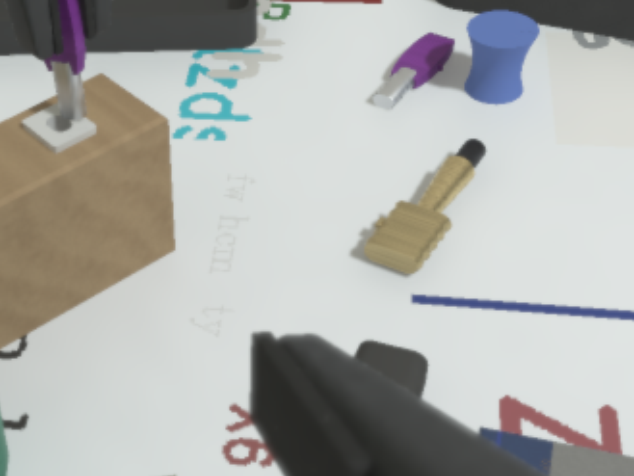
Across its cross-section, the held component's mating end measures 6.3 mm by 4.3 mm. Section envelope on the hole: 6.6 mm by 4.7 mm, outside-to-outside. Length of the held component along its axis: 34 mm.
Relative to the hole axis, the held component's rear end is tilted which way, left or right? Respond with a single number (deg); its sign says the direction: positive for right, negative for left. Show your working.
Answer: Tip at (74, 114)
10 mm back along its center line: (67, 75)
If it were straight, that would be at (69, 76)
The difference has a component of 2.5 px left
At about 4.64 px/mm, that's 2.5 / 4.64 = 0.5 mm
Its rear end leans asin(0.5 / 10) = 3° that way, so its tip points right
Answer: -3

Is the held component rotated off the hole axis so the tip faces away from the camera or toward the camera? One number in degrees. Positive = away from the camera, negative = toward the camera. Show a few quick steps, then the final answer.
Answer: Tip at (74, 114)
10 mm back along its center line: (67, 75)
If it were straight, that would be at (69, 76)
The difference has a component of 2.2 px away from the camera
At about 2.61 px/mm, that's 2.2 / 2.61 = 0.8 mm
Its rear end leans asin(0.8 / 10) = 5° that way, so its tip points toward the camera
Answer: -5

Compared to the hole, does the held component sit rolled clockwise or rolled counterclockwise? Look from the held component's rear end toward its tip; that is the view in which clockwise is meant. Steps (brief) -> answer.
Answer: Across its tip, its midline runs from (62, 112) to (85, 116)
Matched to the hole, that would run from (66, 109) to (82, 119)
So it's rolled about 24° counterclockwise
Answer: Counterclockwise

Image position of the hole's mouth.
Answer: (58, 123)

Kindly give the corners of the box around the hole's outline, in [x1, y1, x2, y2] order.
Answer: [45, 115, 71, 131]

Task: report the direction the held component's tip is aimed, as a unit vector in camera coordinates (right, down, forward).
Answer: [0.16, 0.78, 0.61]

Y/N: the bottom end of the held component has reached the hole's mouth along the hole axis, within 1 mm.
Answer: Yes

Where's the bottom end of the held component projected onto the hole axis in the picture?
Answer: (58, 121)

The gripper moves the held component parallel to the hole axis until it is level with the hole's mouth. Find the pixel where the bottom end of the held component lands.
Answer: (74, 116)
